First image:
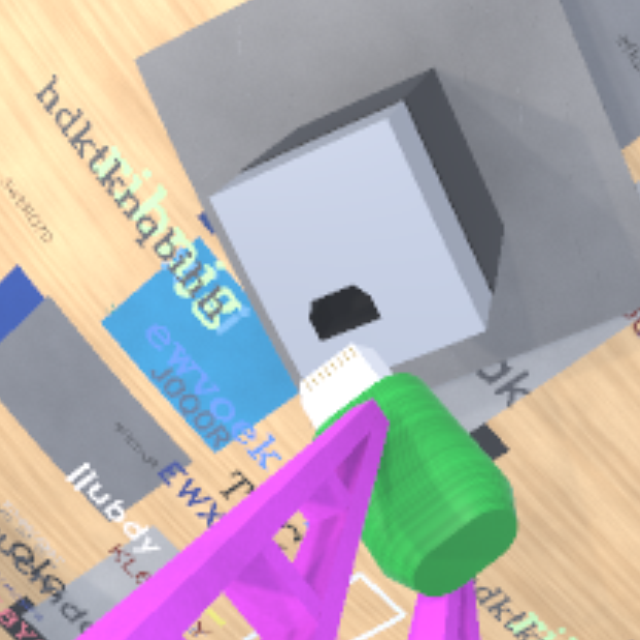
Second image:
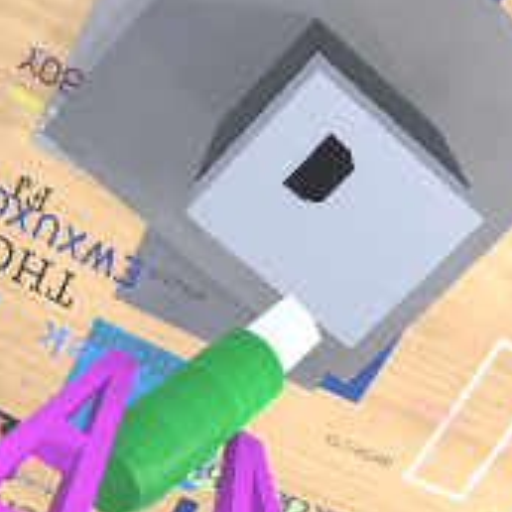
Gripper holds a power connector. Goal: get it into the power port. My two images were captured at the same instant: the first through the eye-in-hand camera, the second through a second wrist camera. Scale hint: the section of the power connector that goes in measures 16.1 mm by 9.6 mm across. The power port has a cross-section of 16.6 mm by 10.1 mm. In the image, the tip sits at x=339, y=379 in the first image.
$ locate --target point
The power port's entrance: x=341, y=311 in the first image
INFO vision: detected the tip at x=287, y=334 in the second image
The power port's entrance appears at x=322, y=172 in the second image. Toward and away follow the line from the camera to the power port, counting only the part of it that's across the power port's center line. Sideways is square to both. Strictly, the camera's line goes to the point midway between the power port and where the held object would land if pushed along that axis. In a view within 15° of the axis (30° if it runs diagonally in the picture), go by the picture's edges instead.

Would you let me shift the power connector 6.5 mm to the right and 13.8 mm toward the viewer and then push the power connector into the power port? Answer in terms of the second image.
Not yet. Tilt the power connector's back end 32.5° to the right and 7.0° toward the viewer, pivoting on its tip. Twist it 4.6° clockwise, as seen from its back end. Then make that move, and guide it straight in.

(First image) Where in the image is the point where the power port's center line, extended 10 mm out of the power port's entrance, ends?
x=332, y=328

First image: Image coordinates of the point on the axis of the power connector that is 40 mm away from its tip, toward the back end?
x=441, y=520

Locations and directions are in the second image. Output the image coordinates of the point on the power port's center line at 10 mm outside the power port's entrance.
x=322, y=186

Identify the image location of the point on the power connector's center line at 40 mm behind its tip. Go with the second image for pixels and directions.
x=139, y=456

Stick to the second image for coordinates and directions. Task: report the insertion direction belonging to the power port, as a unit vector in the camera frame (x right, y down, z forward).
[-0.02, -0.24, 0.97]

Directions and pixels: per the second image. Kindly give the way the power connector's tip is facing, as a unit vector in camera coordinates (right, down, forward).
[0.52, -0.29, 0.80]

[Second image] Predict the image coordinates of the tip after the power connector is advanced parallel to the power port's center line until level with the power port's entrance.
x=293, y=227

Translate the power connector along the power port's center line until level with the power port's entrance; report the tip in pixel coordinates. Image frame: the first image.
x=388, y=273

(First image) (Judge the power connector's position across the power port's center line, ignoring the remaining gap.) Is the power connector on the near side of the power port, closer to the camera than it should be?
Yes

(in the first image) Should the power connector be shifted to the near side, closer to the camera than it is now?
No
